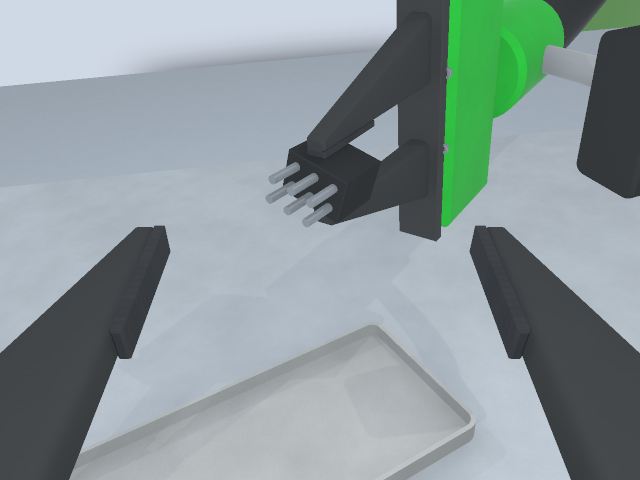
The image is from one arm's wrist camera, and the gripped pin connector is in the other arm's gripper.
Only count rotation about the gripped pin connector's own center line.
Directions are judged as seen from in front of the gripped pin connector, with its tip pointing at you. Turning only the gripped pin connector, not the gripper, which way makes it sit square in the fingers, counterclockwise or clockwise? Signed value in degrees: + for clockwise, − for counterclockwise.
-17
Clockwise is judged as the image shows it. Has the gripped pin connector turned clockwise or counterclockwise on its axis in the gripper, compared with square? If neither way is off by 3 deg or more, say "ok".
Clockwise
